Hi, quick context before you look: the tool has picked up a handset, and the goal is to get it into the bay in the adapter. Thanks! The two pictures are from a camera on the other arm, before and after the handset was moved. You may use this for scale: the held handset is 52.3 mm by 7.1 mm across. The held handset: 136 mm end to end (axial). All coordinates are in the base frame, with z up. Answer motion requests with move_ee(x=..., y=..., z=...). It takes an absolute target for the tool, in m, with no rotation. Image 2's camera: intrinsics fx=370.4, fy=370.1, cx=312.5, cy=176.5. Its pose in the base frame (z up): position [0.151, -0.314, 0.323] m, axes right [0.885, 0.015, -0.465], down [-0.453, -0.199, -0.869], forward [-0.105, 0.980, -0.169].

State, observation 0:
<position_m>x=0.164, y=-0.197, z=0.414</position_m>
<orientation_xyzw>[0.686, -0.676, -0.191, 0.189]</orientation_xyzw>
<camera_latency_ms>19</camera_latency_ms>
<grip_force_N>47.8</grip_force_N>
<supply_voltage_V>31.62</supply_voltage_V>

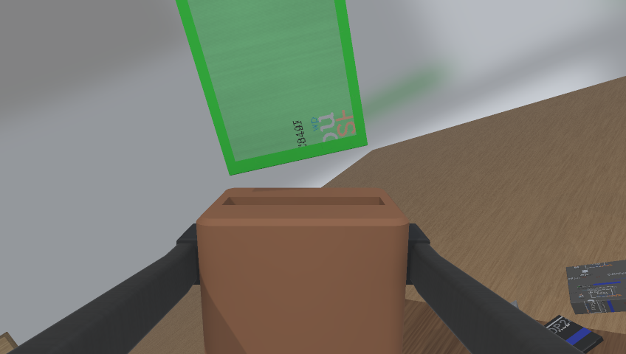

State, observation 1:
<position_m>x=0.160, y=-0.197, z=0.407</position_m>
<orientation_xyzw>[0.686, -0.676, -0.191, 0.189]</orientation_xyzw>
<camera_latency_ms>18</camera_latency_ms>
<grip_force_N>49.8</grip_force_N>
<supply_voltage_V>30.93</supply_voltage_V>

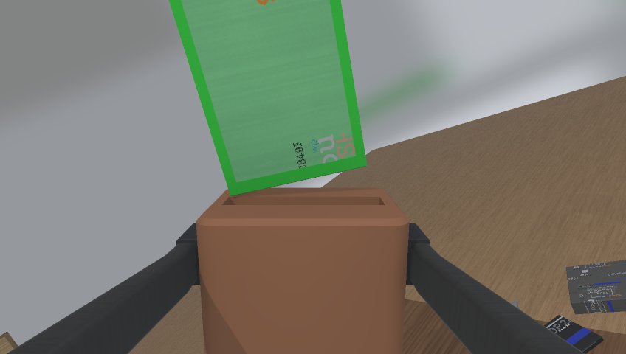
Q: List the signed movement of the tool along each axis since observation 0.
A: x=-0.004, y=0.000, z=-0.007
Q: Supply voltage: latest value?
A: 30.93 V
